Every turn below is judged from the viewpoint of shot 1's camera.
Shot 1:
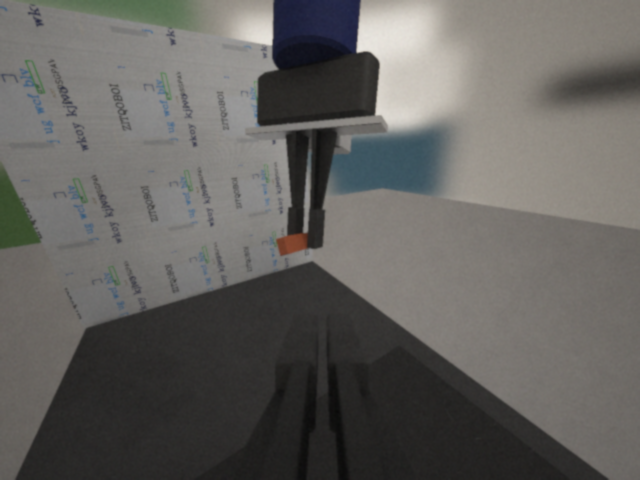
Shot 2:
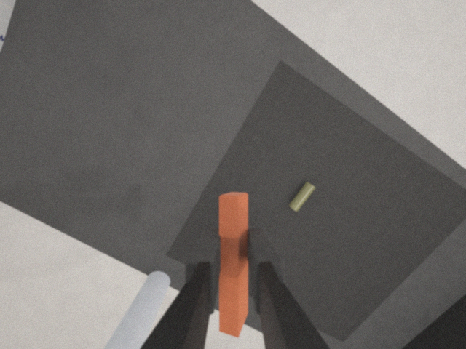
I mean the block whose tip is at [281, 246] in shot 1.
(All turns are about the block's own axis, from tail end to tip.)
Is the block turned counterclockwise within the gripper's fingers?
yes
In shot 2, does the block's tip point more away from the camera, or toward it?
away
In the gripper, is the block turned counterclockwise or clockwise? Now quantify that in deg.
counterclockwise, 20°
